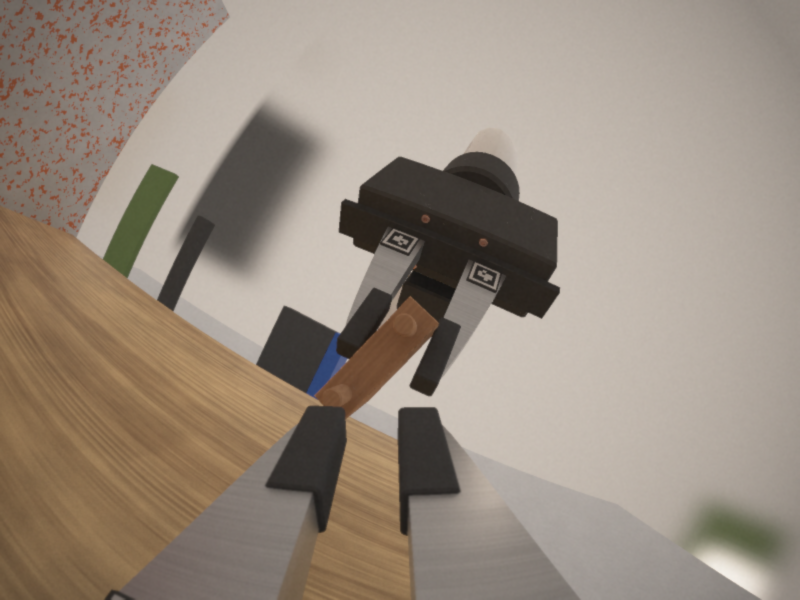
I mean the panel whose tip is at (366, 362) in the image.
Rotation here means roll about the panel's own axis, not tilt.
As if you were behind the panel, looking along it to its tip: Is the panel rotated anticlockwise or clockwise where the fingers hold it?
anticlockwise
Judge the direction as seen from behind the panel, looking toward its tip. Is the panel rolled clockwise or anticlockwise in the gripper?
anticlockwise
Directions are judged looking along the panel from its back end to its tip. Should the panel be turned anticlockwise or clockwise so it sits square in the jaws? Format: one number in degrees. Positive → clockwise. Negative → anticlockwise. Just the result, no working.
20
